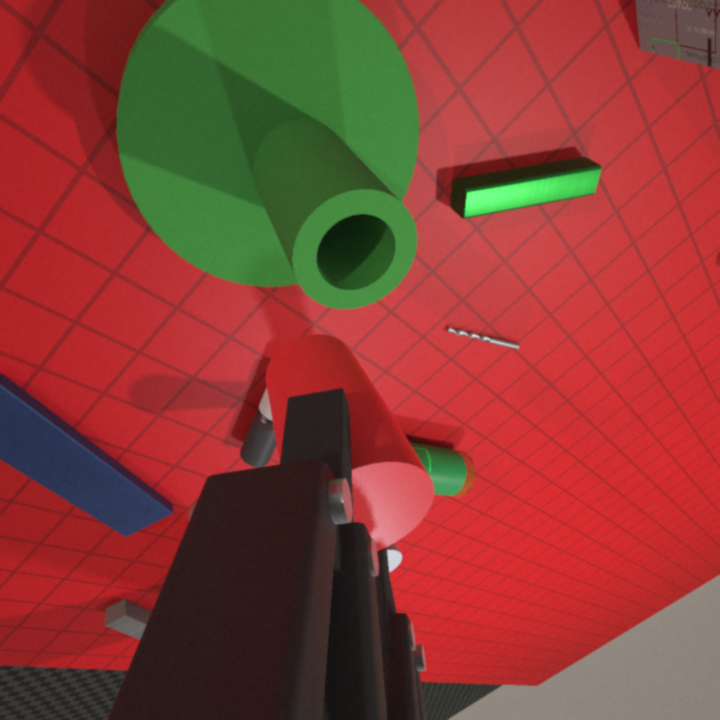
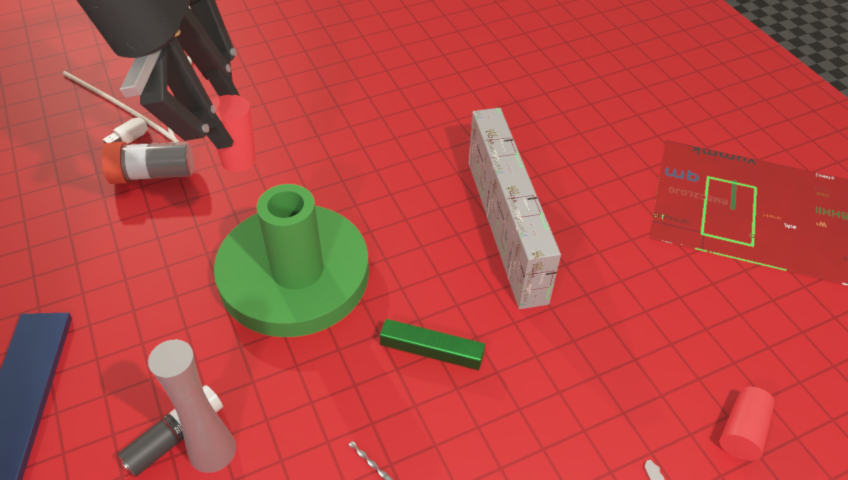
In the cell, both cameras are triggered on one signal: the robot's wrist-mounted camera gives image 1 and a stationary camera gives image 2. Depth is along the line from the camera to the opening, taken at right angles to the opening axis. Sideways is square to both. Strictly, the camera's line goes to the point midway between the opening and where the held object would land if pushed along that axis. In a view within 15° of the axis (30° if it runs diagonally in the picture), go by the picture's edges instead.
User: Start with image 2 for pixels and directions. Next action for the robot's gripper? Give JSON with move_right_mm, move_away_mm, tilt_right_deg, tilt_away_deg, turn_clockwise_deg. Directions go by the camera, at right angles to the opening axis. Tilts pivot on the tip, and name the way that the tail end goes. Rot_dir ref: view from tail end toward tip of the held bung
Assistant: {"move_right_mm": 23.1, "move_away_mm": -7.6, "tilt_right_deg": -1, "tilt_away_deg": -2, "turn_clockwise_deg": 0}

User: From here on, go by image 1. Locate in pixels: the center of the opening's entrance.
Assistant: (356, 253)

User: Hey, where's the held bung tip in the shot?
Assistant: (311, 372)

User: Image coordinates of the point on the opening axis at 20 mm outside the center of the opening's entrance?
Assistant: (380, 289)

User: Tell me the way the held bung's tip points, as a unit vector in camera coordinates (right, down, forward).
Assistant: [-0.30, -0.58, 0.76]

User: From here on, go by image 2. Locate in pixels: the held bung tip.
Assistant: (238, 160)

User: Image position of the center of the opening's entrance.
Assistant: (285, 204)

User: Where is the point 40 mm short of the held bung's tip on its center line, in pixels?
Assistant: (227, 108)

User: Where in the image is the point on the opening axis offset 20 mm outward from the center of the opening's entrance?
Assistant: (281, 182)

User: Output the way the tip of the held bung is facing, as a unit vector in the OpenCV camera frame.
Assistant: [-0.02, 0.68, 0.73]

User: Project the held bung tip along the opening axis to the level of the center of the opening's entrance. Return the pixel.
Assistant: (248, 203)

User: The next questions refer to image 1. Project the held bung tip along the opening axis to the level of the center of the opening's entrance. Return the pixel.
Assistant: (278, 287)

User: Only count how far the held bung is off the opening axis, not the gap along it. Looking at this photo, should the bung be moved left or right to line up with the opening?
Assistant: It should be moved right.
